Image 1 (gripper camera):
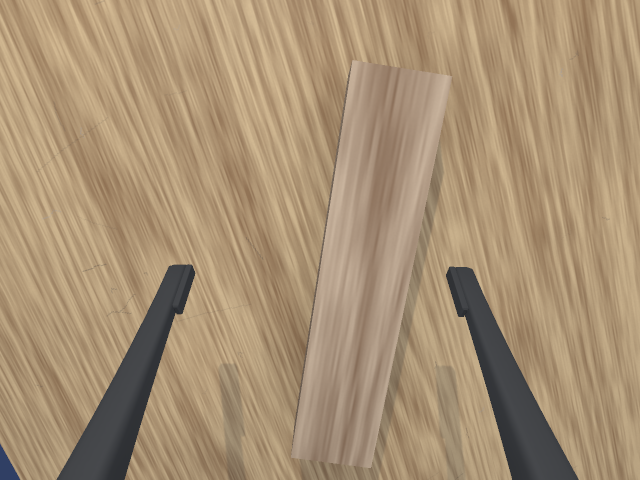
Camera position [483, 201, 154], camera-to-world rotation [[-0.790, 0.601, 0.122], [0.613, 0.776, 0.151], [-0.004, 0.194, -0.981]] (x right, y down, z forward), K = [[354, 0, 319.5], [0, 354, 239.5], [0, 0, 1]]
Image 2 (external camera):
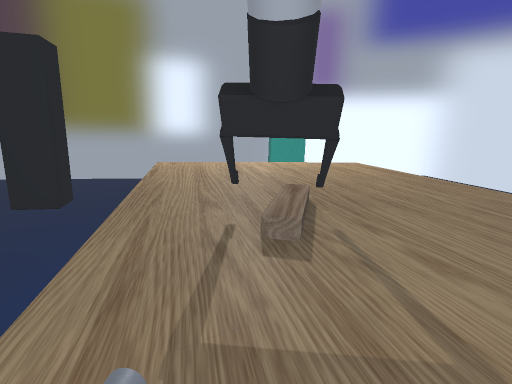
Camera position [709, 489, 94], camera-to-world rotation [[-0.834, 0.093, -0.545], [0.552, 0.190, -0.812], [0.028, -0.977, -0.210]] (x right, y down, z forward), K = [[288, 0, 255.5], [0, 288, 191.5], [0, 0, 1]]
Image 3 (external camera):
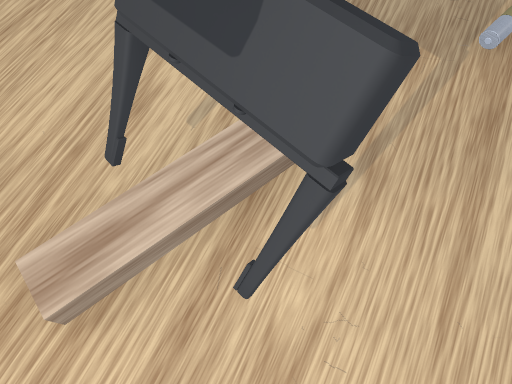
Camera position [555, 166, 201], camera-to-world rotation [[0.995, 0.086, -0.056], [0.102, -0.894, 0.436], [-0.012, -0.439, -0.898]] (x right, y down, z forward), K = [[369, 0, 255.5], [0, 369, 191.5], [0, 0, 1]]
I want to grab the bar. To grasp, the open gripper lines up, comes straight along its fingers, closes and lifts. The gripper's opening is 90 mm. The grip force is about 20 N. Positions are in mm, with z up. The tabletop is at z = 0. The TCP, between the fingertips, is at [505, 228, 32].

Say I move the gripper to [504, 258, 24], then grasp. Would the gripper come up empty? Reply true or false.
true

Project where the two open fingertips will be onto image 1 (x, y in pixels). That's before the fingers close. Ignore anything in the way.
[255, 318] and [485, 320]

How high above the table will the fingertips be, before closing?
24 mm

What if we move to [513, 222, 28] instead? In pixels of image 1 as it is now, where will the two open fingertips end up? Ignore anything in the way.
[171, 265] and [415, 267]

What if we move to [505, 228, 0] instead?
[219, 248] and [422, 250]
